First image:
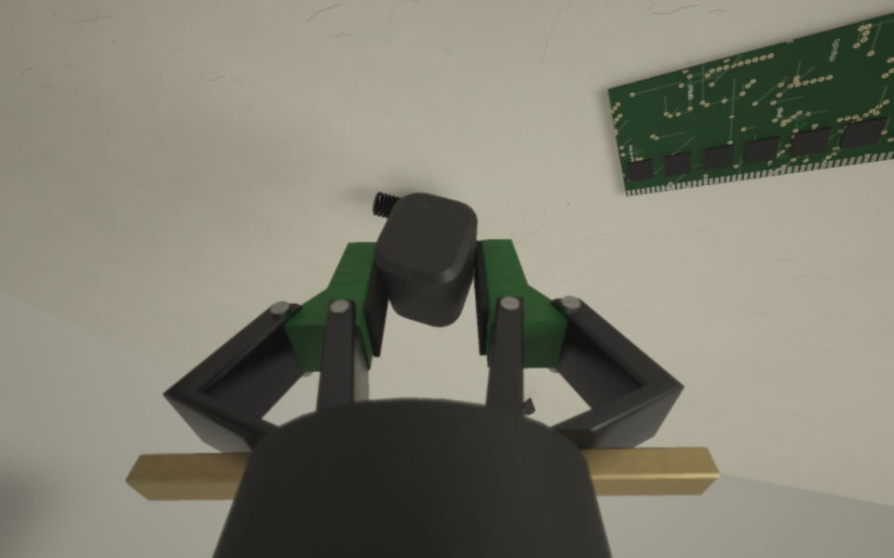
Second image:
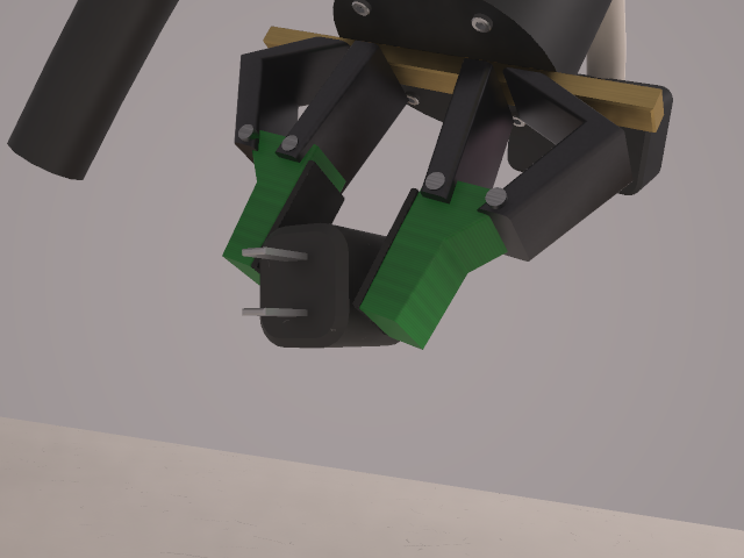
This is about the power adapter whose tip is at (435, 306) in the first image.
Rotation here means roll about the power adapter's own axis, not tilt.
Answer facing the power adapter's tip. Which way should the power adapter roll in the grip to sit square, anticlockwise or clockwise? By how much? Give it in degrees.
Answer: 19 degrees clockwise
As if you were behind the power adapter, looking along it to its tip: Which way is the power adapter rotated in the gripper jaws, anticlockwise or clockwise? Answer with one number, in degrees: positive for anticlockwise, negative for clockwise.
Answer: -19
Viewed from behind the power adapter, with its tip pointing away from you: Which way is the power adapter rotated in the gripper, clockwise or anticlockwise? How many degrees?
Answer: 19 degrees clockwise
